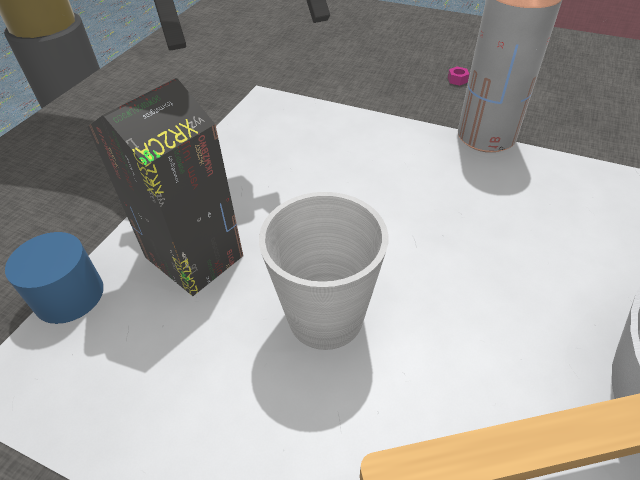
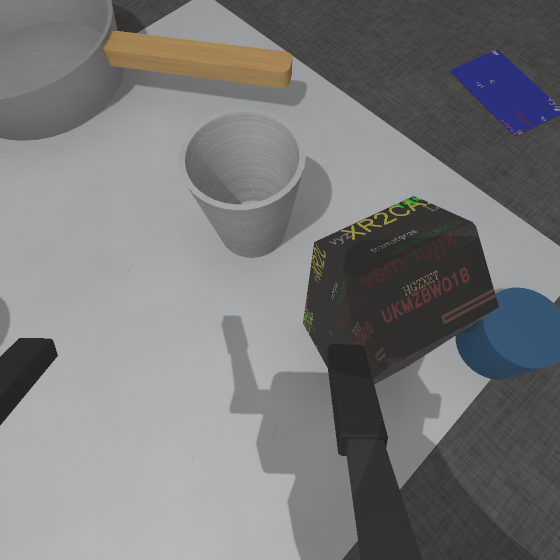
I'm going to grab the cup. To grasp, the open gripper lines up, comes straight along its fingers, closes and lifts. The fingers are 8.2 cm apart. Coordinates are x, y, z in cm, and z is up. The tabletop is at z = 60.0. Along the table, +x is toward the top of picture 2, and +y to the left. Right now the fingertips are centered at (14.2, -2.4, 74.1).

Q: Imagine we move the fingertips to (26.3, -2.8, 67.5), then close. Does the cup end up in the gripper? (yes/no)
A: yes
